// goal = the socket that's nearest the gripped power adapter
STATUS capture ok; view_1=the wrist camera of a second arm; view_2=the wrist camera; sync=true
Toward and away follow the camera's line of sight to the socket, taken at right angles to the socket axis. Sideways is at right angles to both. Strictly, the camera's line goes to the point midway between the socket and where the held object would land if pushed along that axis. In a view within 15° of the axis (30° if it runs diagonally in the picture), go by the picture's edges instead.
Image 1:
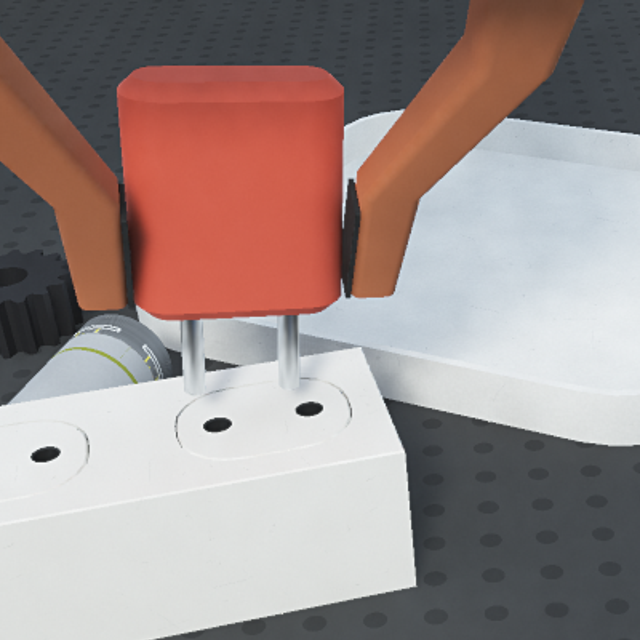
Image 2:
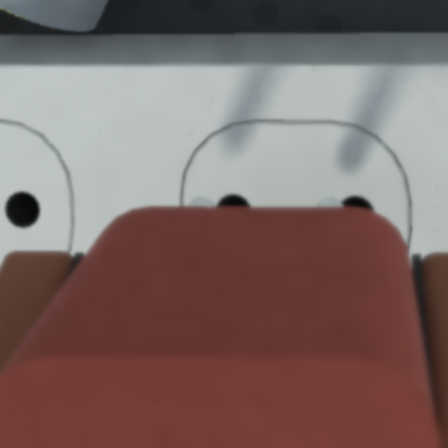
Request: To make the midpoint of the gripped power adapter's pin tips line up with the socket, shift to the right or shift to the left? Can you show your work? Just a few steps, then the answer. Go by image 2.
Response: Tip at (265, 210), socket at (294, 213)
Gap along the axis ≈ 6.0 mm
Pushed straight in, it lands at (273, 197)
Its miss has a component of 26.1 px to the left
Scale that way ≈ 6.53 px/mm
Offset = 26.1 / 6.53 = 4.0 mm
So: Right
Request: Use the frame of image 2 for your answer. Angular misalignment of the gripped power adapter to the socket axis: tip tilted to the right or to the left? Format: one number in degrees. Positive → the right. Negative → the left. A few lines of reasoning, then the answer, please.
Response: Tip at (265, 210)
50 mm back along its center line: (222, 374)
If it were straight, that would be at (168, 368)
The difference has a component of 50.6 px to the right
At about 10.23 px/mm, that's 50.6 / 10.23 = 4.9 mm
Its rear end leans asin(4.9 / 50) = 6° that way, so its tip points to the left
So: -6
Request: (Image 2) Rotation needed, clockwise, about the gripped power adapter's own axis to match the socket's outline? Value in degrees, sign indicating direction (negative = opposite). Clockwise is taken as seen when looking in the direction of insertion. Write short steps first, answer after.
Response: Across its tip, its midline runs from (187, 209) to (343, 210)
Matched to the socket, that would run from (187, 211) to (343, 208)
So it's rolled about 1° clockwise
So: -1
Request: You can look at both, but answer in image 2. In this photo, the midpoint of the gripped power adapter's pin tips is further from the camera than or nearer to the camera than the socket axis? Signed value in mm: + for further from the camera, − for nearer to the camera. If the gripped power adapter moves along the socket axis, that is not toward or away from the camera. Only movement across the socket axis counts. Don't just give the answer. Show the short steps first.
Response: Image 2: tip at (265, 210), socket at (294, 213)
Image 1: tip at (242, 388), socket at (263, 416)
Let g be the gap along the axis, d the offset away from image 2's camera, and s the offset to the right in image 2
s ≈ -4.0 mm
In image 2 it looks 1.5 mm out along the axis: 0.34 g + 0.94 d + 0.03 s = 1.5
In image 1 it looks 6.3 mm out along the axis: 0.86 g - 0.46 d - 0.24 s = 6.3
Solving: g = 6.0 mm, d = -0.4 mm
So: -0.4
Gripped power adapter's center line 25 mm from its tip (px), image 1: (238, 277)
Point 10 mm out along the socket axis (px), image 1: (257, 374)
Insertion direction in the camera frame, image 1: [0.04, 0.83, 0.56]
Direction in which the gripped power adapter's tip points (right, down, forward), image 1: [-0.07, 0.84, 0.54]
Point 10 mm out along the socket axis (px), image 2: (282, 235)
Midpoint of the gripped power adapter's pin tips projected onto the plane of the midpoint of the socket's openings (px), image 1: (246, 413)
